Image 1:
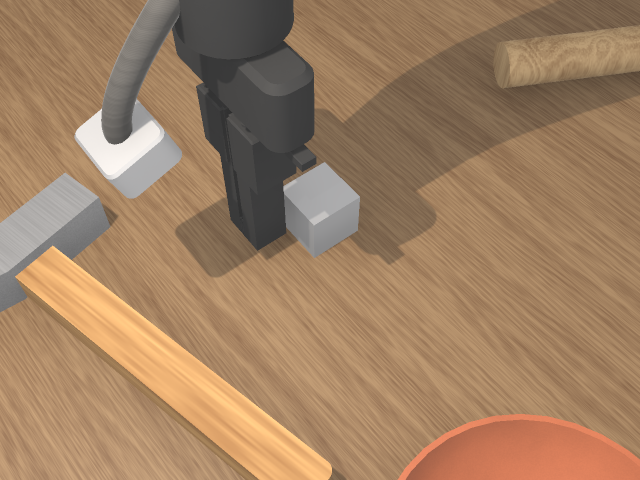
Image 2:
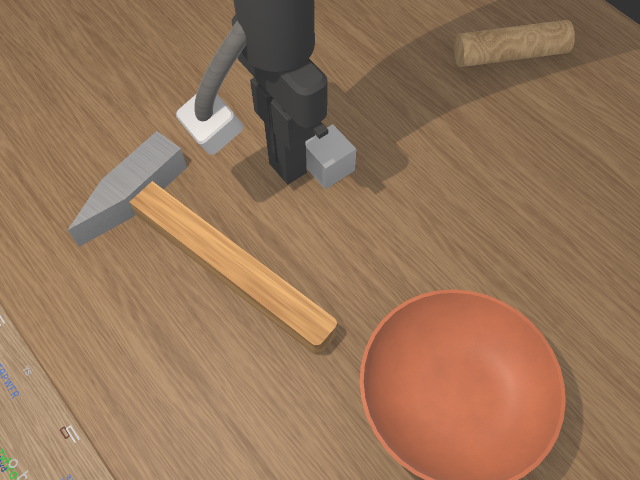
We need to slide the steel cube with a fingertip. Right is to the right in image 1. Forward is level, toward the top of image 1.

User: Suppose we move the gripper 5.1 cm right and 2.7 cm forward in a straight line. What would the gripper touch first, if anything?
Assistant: The steel cube
